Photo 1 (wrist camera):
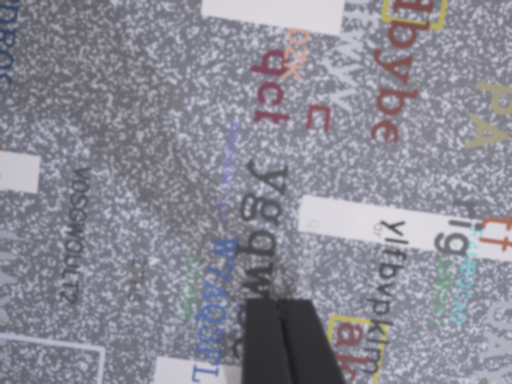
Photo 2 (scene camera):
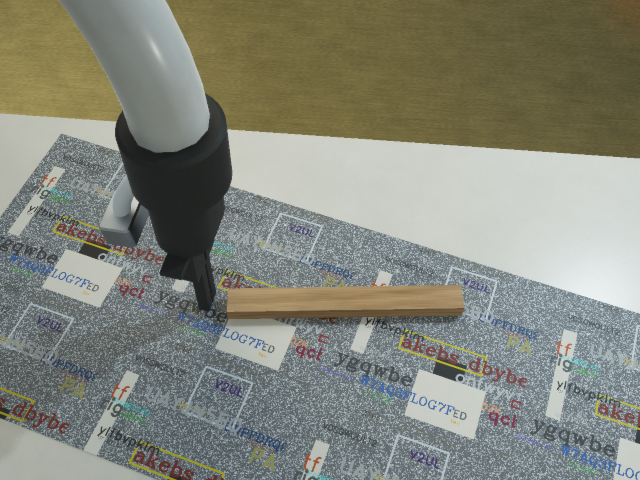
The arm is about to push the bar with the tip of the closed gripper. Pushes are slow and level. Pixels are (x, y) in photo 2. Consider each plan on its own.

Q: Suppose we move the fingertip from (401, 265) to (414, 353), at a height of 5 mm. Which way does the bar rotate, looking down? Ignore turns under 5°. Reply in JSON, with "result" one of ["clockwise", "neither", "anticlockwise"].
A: {"result": "clockwise"}

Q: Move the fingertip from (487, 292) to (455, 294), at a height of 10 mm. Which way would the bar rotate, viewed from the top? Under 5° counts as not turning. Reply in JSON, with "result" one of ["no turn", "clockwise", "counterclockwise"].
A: {"result": "no turn"}

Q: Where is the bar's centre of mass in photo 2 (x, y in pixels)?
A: (345, 302)

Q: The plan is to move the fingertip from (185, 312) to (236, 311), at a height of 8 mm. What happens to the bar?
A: It slides along with almost no turn.

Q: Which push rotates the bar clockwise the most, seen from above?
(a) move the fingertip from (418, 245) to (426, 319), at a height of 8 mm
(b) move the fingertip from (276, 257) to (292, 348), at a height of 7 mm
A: (a)

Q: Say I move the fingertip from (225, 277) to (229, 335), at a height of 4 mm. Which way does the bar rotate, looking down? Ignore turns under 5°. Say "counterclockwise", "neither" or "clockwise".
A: counterclockwise
